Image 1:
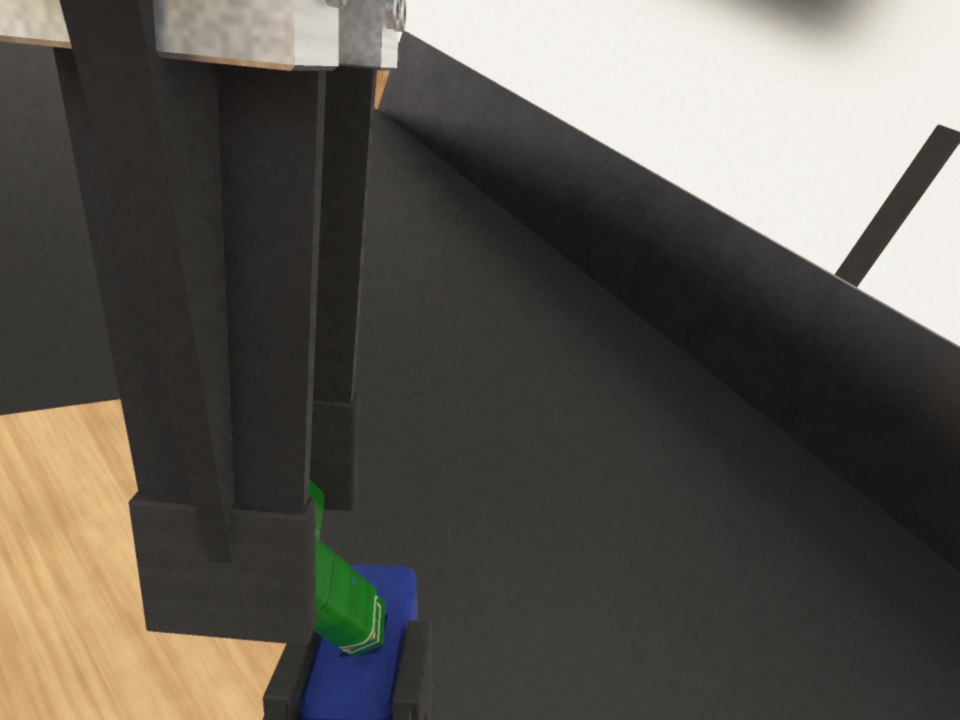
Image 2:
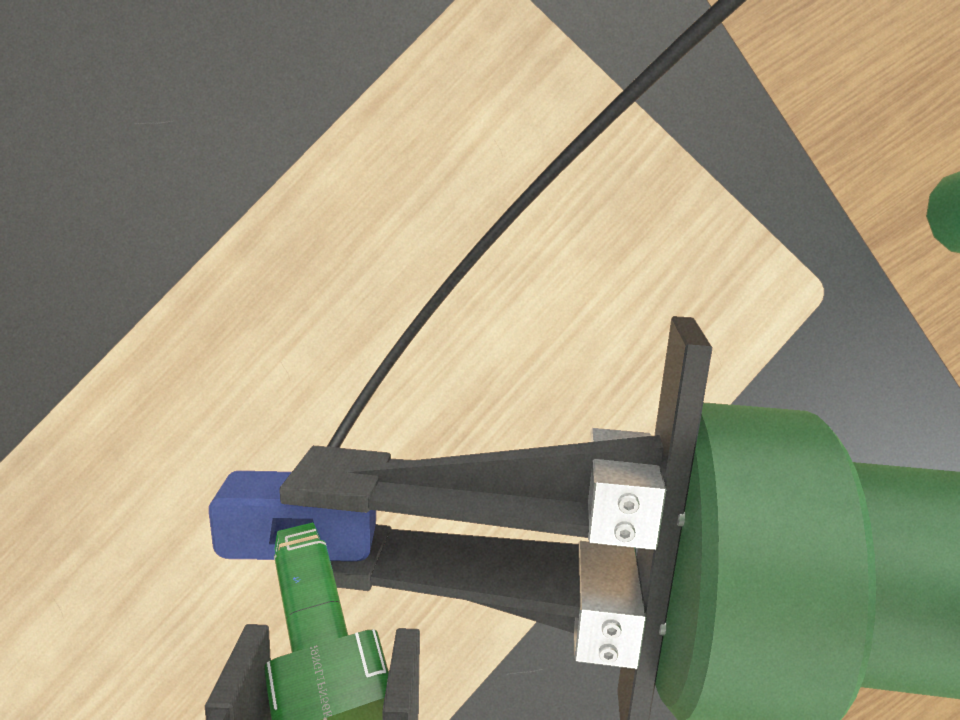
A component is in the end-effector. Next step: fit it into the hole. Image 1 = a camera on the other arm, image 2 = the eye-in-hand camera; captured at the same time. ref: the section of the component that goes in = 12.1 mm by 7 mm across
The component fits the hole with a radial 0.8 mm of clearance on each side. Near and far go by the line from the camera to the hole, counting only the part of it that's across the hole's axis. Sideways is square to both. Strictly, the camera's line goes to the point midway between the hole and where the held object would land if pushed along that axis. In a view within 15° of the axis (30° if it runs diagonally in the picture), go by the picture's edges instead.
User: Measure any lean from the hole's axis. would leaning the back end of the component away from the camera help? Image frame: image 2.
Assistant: no
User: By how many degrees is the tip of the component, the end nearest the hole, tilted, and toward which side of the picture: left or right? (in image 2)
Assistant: 27.8° to the left
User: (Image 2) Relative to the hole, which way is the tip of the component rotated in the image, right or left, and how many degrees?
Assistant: Left, 27.8 degrees
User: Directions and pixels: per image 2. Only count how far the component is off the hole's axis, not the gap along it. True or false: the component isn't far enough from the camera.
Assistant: True
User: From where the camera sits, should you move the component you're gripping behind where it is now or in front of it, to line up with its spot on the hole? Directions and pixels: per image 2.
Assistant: Behind
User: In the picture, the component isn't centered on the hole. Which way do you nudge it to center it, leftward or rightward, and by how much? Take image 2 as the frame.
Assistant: Leftward, 0.9 mm
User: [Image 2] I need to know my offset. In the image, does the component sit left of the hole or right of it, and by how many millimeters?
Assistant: Right of it, 0.9 mm
